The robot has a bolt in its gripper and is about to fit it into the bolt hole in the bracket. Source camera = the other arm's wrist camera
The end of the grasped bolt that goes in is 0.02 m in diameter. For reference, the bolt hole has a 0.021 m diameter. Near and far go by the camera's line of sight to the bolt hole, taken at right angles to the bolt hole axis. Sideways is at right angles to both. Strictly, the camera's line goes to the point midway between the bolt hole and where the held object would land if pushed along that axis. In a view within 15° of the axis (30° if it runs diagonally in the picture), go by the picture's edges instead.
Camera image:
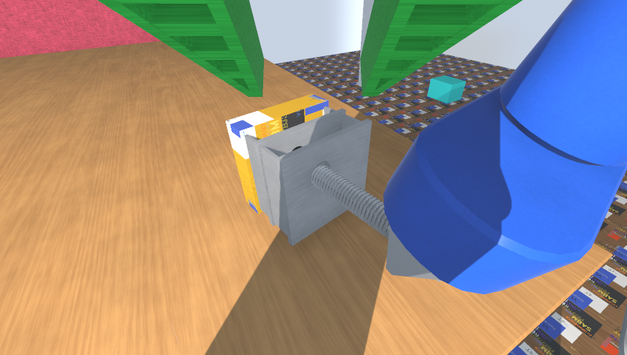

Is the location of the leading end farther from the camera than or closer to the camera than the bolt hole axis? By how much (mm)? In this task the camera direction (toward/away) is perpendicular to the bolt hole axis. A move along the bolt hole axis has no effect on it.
2.6 mm closer

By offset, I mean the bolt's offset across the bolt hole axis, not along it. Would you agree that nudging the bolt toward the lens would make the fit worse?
Yes
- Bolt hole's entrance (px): [321, 171]
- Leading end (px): [319, 174]
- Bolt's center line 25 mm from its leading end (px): [338, 188]
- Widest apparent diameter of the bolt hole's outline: 24 px
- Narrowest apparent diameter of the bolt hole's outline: 15 px
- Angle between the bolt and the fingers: 71°
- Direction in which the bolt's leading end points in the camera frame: [-0.64, -0.45, 0.62]
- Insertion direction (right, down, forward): [-0.64, -0.45, 0.62]
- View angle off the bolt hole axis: 51°
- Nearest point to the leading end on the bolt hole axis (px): [322, 172]
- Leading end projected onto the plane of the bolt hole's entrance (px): [317, 173]
